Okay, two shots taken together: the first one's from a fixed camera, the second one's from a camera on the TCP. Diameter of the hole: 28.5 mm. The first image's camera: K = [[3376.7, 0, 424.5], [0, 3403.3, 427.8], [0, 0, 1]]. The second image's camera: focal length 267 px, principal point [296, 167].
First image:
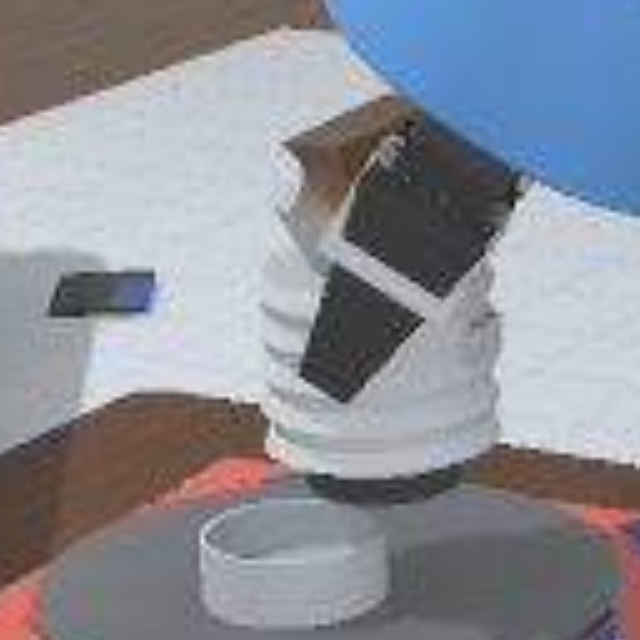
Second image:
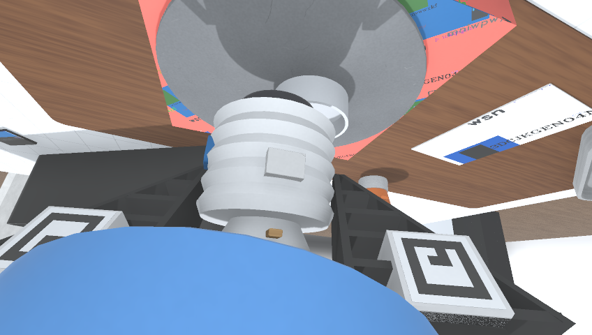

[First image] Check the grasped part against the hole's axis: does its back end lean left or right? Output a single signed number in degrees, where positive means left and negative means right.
+1

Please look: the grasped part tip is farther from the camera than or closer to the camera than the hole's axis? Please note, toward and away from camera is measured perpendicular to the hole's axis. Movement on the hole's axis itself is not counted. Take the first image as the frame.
Farther

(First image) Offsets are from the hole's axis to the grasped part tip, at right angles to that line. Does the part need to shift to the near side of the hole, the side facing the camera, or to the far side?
near

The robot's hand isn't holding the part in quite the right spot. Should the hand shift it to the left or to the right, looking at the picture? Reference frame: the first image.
It should shift it to the left.

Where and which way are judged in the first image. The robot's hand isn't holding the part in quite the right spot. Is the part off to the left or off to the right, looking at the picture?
It's off to the right.
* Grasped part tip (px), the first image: [386, 478]
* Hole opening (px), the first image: [291, 530]
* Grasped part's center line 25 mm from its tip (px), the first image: [377, 335]
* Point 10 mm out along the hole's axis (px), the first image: [287, 473]
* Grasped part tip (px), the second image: [277, 114]
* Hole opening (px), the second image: [309, 124]
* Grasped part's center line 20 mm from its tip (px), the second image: [271, 168]
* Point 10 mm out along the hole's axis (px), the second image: [307, 146]
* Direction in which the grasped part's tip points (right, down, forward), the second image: [0.07, -0.93, 0.37]
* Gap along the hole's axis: 5.4 mm
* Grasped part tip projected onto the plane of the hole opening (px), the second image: [278, 101]
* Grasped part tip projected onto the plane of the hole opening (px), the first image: [388, 509]

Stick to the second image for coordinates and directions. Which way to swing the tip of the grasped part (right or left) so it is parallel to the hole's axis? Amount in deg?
0 deg

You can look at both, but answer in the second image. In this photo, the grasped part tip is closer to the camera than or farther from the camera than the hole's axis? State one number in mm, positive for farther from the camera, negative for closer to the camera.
-13.4

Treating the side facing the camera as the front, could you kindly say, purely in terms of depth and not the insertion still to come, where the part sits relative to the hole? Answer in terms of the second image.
In front of it
